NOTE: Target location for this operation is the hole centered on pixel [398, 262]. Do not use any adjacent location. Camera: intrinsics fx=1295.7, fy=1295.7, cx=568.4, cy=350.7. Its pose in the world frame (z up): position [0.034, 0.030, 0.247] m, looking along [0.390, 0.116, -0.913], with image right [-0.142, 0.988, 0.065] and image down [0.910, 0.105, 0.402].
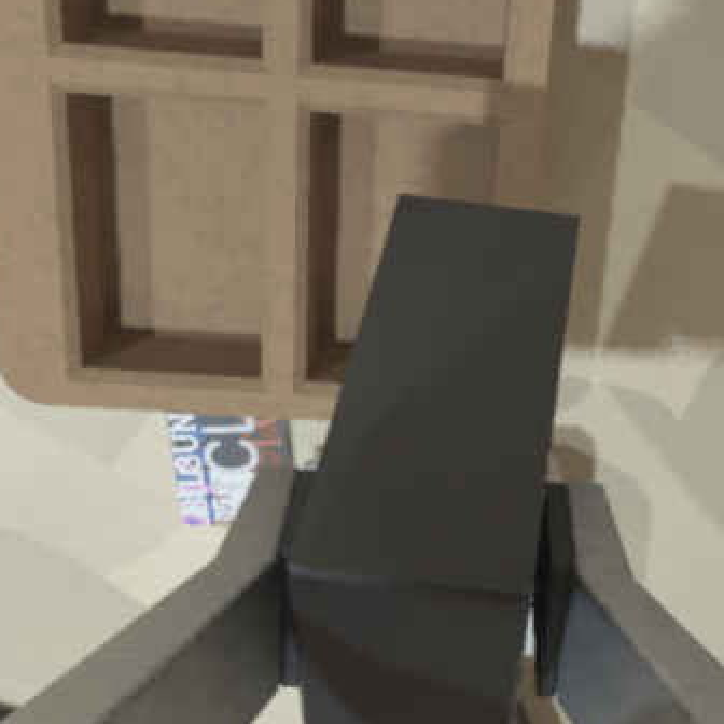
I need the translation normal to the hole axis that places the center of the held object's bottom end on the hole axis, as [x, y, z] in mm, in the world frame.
[6.7, -14.5, 0.0]
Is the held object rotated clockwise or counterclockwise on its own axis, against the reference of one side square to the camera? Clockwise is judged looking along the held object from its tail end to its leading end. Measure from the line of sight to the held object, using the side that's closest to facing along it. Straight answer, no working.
counterclockwise
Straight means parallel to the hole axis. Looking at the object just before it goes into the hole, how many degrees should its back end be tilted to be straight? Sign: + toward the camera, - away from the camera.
+21°
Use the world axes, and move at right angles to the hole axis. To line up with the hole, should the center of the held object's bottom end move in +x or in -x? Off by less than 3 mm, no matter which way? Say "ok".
+x
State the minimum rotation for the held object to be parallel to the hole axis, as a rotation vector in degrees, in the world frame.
[-6, -21, 0]
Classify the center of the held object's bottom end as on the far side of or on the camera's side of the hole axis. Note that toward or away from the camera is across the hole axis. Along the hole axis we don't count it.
camera's side
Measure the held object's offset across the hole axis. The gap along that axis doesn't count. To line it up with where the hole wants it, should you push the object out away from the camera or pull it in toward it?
Push out
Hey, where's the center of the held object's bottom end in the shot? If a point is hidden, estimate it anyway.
[483, 317]
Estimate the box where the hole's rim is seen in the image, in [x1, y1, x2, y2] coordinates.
[303, 113, 500, 396]
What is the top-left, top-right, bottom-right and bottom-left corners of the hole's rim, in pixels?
[308, 113], [500, 128], [479, 396], [303, 385]
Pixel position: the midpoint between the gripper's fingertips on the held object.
[429, 539]
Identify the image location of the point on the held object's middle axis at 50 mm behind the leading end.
[429, 583]
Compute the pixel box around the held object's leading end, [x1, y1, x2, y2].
[403, 194, 575, 422]
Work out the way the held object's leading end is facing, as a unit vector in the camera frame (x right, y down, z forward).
[0.09, -0.69, 0.72]
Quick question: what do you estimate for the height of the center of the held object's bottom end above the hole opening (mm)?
38.5 mm
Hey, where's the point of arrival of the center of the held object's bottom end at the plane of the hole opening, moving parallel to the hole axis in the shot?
[482, 236]
